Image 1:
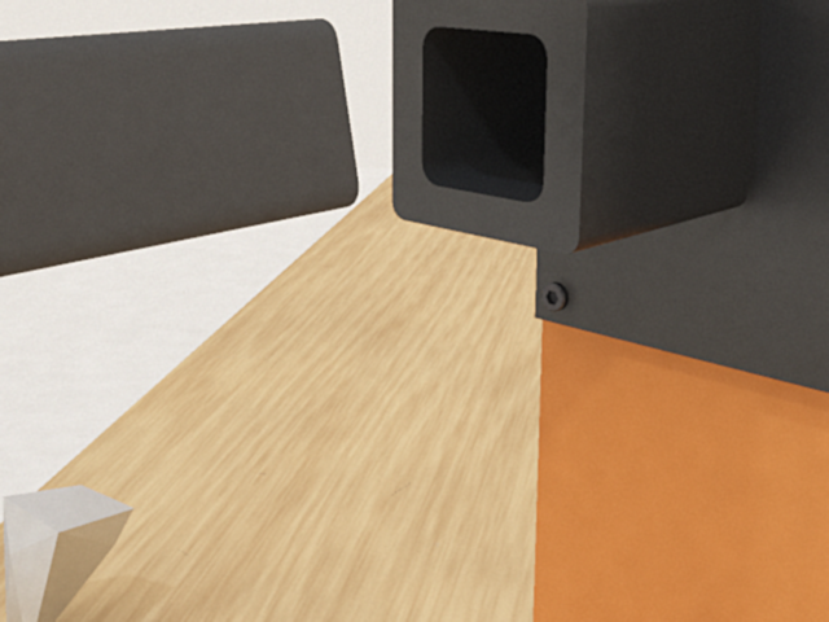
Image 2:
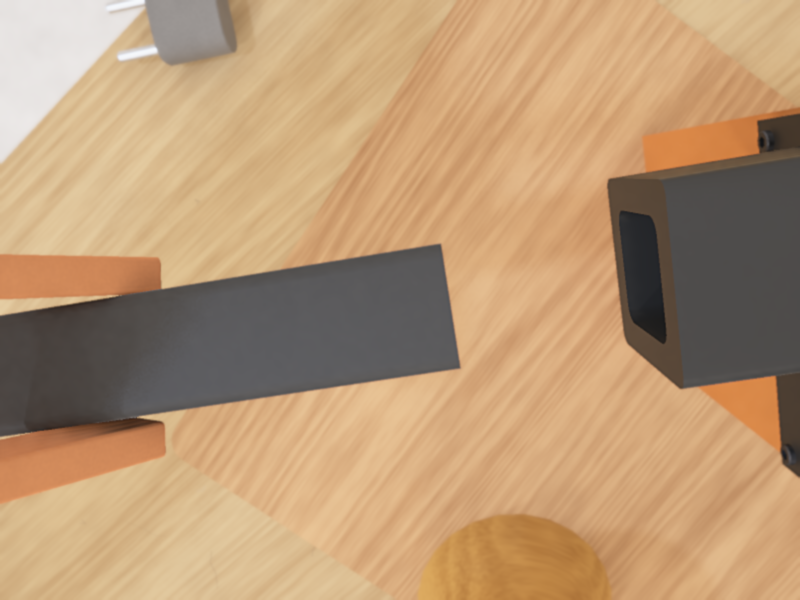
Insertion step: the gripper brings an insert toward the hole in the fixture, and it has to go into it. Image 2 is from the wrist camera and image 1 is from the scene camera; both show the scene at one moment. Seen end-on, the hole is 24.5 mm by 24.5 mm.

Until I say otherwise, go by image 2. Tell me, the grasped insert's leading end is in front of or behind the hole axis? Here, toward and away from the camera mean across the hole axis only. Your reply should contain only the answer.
in front

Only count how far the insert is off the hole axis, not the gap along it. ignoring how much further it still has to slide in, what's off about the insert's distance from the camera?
it's too close

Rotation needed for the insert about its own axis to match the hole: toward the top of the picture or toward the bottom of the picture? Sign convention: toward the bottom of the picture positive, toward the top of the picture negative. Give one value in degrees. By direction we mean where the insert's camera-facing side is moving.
11

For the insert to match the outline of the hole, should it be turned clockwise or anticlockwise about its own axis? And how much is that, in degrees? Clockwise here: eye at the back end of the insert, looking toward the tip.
11° clockwise

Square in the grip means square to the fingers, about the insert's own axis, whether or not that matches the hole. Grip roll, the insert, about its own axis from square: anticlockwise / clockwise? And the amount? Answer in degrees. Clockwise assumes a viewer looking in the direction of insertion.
3° anticlockwise
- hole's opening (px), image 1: [481, 113]
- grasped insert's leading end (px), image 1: [287, 120]
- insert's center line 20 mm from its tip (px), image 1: [160, 138]
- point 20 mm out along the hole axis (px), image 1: [386, 127]
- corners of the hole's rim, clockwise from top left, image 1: [422, 24], [548, 34], [543, 205], [421, 183]
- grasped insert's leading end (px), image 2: [451, 306]
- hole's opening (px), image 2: [640, 273]
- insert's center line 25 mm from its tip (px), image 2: [328, 325]
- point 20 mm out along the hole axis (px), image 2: [540, 289]
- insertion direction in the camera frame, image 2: [0.99, -0.16, -0.07]
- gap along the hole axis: 38 mm
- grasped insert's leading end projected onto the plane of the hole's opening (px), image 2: [645, 275]
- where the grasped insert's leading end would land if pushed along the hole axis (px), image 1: [481, 94]
